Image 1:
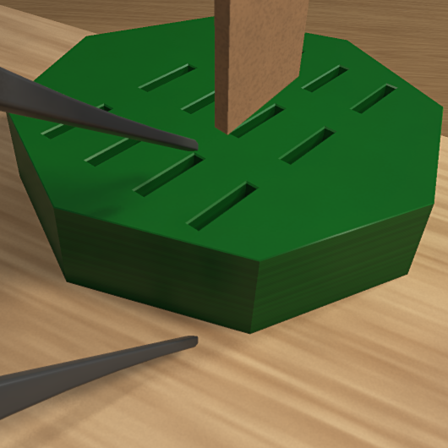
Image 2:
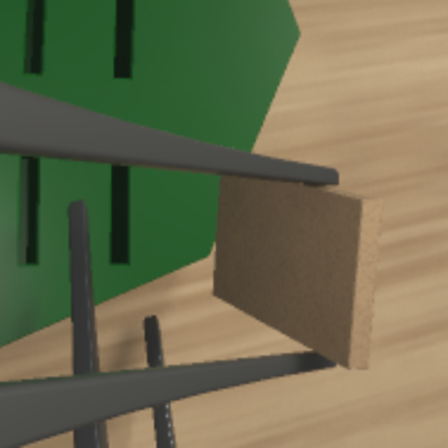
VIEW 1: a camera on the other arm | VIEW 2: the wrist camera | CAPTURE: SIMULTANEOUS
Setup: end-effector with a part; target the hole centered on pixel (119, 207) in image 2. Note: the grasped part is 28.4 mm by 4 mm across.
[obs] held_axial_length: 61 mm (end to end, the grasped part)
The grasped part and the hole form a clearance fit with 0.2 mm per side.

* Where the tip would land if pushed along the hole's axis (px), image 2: (172, 236)
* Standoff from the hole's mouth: 45.3 mm
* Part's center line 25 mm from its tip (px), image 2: (273, 249)
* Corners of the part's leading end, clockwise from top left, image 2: (220, 164), (237, 165), (228, 294), (212, 294)
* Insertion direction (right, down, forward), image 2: [-0.43, 0.00, 0.90]
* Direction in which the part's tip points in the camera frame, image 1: [-0.01, 0.58, 0.81]
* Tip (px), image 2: (224, 230)
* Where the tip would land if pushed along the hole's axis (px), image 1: (244, 236)
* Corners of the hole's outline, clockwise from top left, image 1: (187, 222), (246, 181), (256, 187), (198, 229)
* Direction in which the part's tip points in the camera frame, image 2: [-0.51, -0.18, 0.84]
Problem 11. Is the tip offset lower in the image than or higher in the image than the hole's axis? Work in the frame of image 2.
Lower
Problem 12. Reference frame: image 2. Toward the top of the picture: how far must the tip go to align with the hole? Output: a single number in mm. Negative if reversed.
7.1
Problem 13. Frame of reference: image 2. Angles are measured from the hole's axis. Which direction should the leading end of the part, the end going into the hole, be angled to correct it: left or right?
right
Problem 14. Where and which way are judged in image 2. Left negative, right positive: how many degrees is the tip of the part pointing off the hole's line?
-5°
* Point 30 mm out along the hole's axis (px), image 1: (229, 122)
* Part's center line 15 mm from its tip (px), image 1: (261, 50)
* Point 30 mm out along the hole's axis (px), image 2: (146, 200)
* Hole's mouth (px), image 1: (223, 204)
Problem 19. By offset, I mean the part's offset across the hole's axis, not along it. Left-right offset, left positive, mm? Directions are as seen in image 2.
-14.0 mm
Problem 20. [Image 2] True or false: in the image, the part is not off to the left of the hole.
True
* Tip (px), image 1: (258, 101)
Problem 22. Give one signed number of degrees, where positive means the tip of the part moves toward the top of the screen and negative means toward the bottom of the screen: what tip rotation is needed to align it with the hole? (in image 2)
-10
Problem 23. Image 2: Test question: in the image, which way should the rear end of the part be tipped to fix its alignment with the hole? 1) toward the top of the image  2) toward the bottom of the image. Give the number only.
1
